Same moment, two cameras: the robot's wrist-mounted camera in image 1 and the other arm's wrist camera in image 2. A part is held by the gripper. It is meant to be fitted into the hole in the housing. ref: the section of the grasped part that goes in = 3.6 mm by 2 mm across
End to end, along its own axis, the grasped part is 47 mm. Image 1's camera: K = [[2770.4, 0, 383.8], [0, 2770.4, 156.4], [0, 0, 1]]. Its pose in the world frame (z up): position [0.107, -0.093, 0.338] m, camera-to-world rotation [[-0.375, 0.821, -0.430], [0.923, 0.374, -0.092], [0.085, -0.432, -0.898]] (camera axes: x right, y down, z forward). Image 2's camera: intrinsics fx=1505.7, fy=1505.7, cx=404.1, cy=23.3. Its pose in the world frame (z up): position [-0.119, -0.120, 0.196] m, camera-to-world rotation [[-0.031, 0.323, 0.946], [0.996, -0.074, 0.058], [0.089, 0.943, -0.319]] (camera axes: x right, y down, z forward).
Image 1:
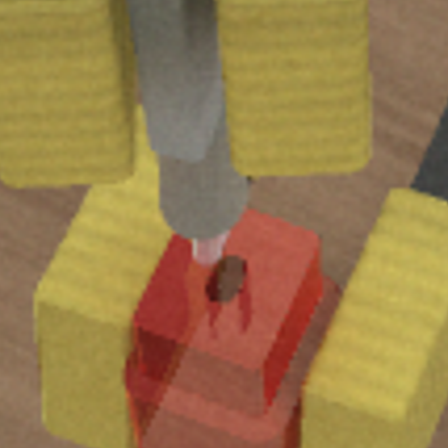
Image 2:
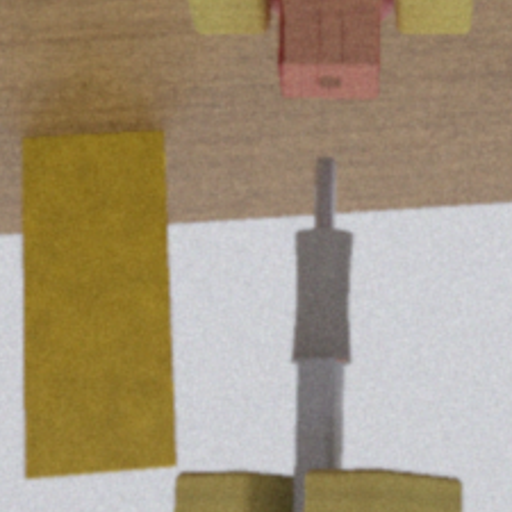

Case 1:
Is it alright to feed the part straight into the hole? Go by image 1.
Not yet. Turn the part 7° clockwise, as seen from its rear end. Move the part 1 mm right and 1 mm farther from the camera. Then push it straight in.
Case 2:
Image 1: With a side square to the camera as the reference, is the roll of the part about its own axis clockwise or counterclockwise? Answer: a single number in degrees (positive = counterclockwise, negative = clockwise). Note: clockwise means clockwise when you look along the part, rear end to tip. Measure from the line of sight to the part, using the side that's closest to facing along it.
-23
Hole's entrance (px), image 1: (226, 279)
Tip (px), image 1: (210, 244)
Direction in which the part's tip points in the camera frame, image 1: [0.00, 0.47, 0.88]
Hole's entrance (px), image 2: (329, 82)
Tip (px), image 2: (325, 160)
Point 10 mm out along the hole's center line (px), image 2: (327, 176)
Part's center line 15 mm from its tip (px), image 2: (322, 306)
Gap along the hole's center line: 8 mm
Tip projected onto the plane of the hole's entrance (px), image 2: (327, 85)
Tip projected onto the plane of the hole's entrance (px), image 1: (216, 293)
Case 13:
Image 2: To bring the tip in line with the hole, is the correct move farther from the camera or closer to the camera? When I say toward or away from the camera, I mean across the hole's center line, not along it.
Closer
